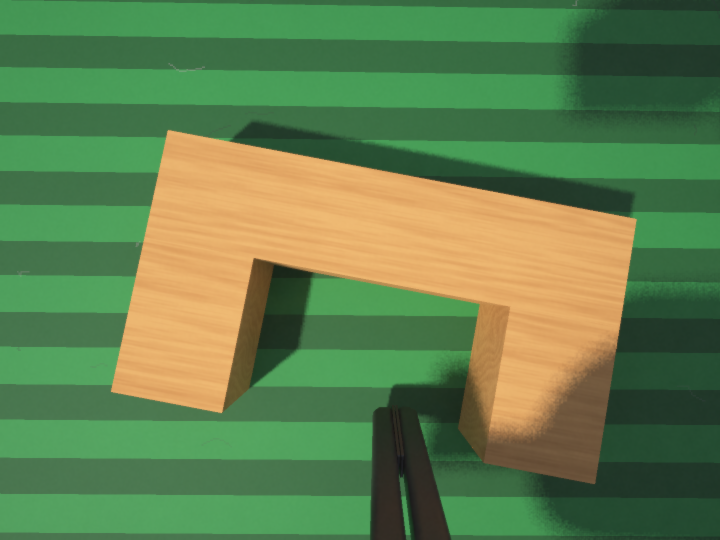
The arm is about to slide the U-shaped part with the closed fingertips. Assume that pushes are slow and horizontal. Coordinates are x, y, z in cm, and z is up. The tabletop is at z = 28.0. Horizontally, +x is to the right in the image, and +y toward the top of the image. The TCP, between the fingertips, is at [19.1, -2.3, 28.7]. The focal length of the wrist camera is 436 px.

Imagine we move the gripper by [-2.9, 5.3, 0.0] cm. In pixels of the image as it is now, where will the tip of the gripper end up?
[287, 214]

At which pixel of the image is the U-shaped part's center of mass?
[379, 280]

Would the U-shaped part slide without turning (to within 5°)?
No.
